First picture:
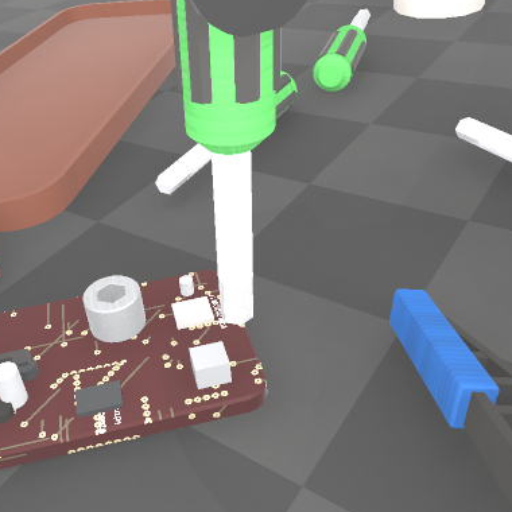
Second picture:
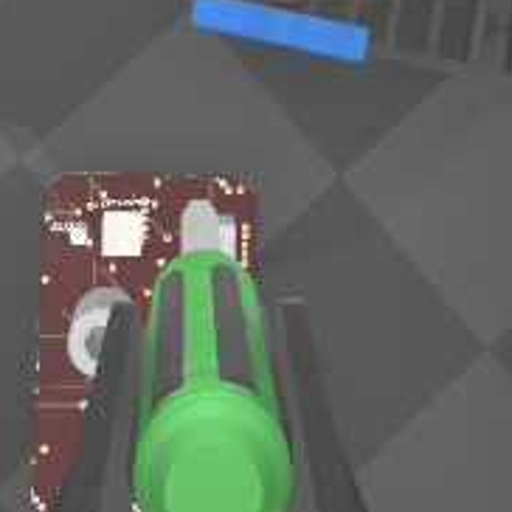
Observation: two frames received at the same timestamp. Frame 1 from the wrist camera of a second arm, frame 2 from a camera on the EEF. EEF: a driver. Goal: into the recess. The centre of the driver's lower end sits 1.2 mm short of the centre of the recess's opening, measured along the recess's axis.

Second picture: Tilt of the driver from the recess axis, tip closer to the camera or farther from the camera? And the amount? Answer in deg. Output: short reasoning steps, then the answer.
If it were straight, the driver would be seen about 20° from end-on
It's seen about 17° from end-on
Its tail end leans 20 - 17 = 3° closer to the camera, so its tip points farther from the camera
So: 3° farther
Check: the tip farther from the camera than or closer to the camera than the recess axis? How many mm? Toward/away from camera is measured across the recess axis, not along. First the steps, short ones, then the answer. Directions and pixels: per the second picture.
The second picture: tip at (199, 214), recess at (101, 343)
The first picture: tip at (236, 315), recess at (111, 292)
Let g be the gap along the axis, d the offset away from the second picture's camera, and s the offset to the right in the second picture
s ≈ 17.3 mm
In the second picture it looks -23.2 mm out along the axis: 0.45 g + 0.89 d - 0.09 s = -23.2
In the first picture it looks -10.8 mm out along the axis: 0.79 g + 0.05 d - 0.61 s = -10.8
Solving: g = 1.3 mm, d = -25.0 mm
So: 25.0 mm closer
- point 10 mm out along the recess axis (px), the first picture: (102, 256)
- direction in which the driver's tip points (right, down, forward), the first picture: [0.08, 0.85, 0.52]
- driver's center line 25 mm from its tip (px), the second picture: (201, 262)
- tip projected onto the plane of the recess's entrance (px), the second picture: (199, 212)
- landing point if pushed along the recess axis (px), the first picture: (237, 320)
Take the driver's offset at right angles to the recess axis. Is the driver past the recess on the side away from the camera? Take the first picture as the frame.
No
